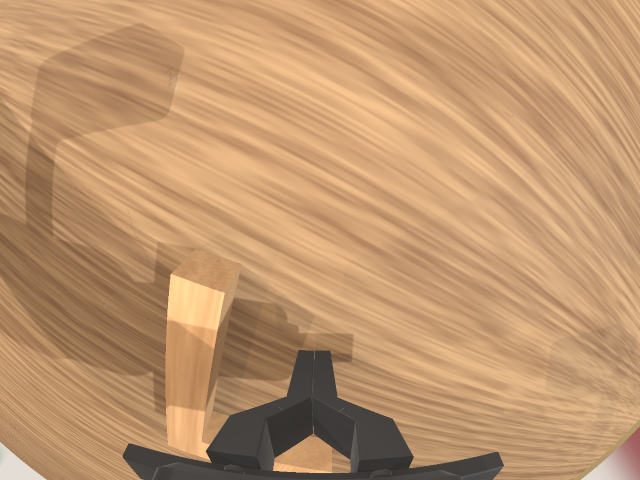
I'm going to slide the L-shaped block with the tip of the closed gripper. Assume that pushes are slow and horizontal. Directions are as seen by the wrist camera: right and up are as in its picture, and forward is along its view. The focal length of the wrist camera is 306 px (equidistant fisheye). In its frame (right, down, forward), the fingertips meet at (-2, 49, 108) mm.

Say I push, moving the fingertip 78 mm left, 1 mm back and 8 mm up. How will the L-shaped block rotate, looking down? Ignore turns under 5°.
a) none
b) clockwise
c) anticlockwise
c
